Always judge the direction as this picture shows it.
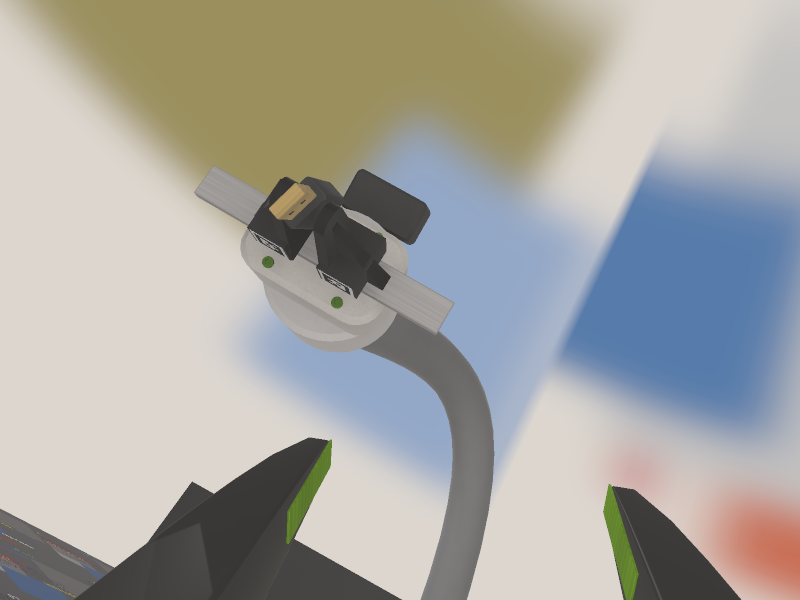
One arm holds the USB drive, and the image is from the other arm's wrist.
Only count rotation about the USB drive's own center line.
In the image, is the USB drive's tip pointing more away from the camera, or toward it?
toward
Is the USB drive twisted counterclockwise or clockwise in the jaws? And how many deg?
clockwise, 20°
